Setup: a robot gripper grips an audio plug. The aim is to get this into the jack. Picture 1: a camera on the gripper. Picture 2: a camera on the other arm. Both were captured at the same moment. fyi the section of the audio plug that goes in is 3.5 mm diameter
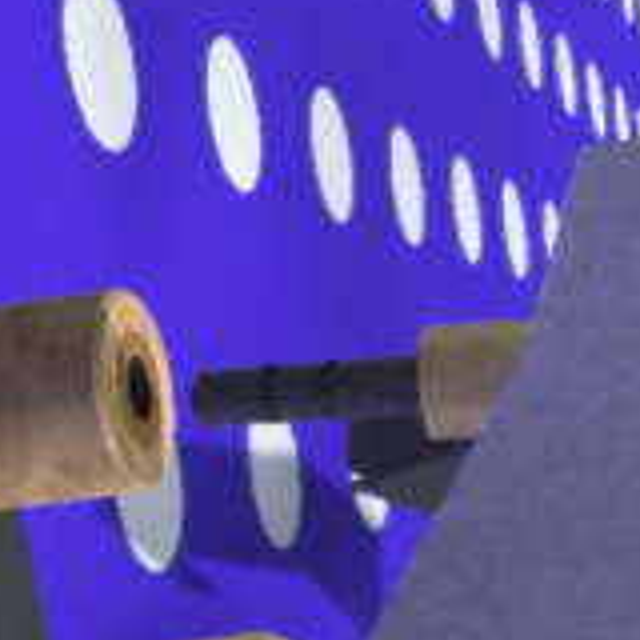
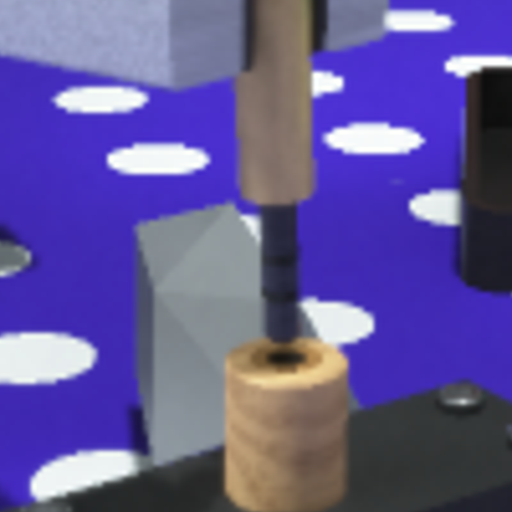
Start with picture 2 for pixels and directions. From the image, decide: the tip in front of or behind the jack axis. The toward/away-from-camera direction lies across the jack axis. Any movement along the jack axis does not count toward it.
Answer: in front
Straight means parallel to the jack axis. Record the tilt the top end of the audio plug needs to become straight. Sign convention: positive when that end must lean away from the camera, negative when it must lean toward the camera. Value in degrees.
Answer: 3°
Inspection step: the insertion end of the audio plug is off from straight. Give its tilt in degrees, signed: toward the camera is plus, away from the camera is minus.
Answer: -3°
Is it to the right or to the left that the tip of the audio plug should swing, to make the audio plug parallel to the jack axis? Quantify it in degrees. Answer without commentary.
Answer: left, 2°
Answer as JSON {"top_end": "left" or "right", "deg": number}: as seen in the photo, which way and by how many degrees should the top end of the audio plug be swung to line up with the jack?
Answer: {"top_end": "right", "deg": 2}
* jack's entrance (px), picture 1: (139, 389)
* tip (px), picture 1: (195, 399)
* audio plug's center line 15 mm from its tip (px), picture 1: (446, 381)
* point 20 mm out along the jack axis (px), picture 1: (473, 346)
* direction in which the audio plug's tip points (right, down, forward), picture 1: [-1.00, 0.07, 0.04]
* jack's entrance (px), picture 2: (286, 358)
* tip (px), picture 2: (282, 338)
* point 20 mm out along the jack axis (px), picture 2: (286, 144)
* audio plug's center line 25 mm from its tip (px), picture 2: (271, 63)
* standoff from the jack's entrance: 2.7 mm
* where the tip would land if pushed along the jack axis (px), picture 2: (282, 366)
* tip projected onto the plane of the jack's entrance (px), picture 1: (151, 405)
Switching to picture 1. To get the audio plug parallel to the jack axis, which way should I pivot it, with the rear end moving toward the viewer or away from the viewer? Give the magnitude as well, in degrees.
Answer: toward, 2°
